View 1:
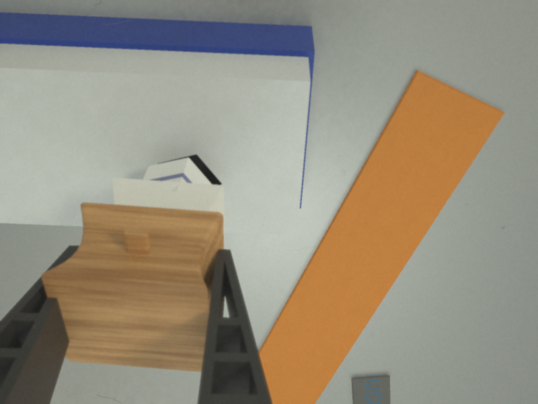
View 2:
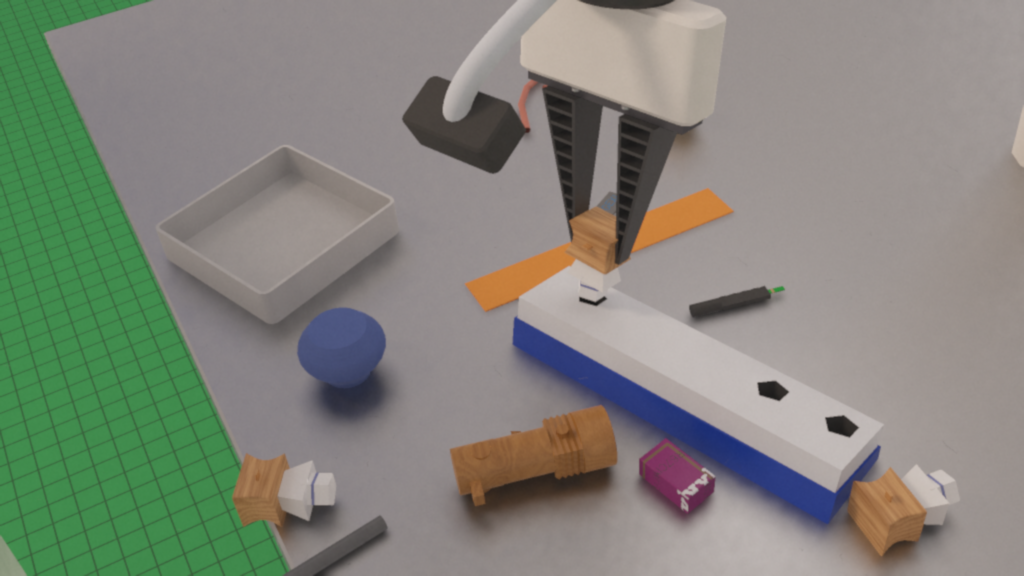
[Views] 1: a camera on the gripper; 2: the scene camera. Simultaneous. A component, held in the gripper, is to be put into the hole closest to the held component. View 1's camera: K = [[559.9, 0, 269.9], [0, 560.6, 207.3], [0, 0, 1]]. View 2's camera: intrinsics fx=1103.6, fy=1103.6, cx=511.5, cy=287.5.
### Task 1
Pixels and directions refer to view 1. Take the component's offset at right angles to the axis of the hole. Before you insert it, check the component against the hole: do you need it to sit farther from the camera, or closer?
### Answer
Farther
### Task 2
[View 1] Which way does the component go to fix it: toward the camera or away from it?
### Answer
Away from the camera, 2.7 mm.
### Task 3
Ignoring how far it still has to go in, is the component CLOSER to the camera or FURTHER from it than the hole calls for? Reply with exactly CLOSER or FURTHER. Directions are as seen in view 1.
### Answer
CLOSER
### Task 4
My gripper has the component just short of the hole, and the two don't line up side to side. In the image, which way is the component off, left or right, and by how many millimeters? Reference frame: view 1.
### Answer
Left, 1.8 mm
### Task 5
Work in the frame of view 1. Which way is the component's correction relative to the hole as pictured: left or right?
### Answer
Right
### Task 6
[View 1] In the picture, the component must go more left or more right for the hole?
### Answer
More right
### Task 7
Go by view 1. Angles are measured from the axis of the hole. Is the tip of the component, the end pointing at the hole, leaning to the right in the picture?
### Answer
Yes
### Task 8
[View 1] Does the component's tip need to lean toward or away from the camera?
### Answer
It needs to lean away from the camera.
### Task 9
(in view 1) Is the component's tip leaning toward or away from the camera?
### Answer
It's leaning toward the camera.
